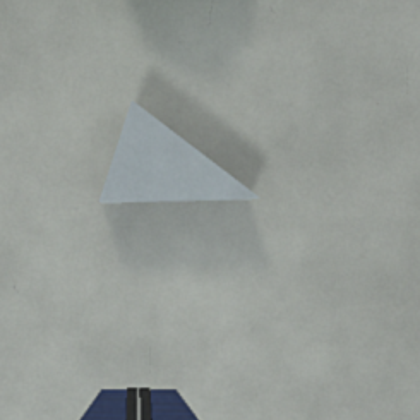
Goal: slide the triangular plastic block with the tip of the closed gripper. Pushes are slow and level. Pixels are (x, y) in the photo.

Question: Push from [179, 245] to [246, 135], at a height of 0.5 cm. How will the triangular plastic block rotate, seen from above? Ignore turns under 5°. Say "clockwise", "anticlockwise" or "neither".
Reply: anticlockwise
